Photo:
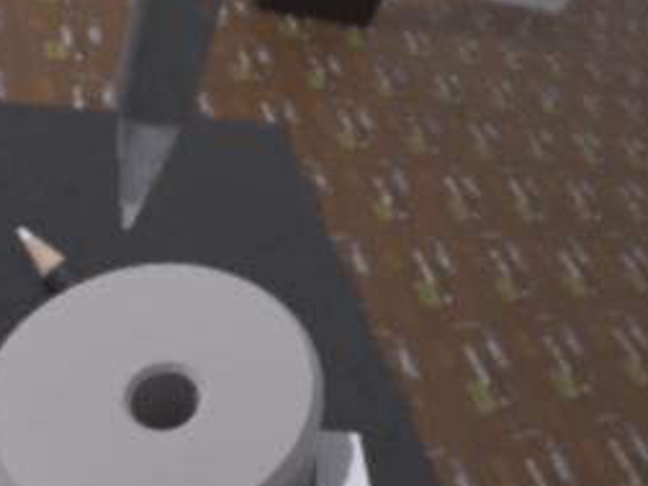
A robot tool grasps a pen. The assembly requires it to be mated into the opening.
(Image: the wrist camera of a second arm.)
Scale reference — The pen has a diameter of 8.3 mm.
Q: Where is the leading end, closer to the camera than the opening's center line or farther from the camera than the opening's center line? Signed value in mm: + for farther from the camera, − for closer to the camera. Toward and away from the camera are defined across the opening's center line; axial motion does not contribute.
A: -1
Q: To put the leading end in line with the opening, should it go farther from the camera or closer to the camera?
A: Farther
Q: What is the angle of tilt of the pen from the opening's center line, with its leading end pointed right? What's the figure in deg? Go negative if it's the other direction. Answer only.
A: -10
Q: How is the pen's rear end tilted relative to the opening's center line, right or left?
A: Right
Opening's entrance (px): (165, 395)
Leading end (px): (126, 226)
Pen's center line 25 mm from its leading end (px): (172, 26)
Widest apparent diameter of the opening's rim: 71 px
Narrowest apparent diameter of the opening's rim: 58 px
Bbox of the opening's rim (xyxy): [130, 367, 200, 426]
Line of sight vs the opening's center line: 40°
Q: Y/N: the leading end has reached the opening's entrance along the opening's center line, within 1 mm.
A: No
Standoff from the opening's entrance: 28 mm
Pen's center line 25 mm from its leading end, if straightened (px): (127, 19)
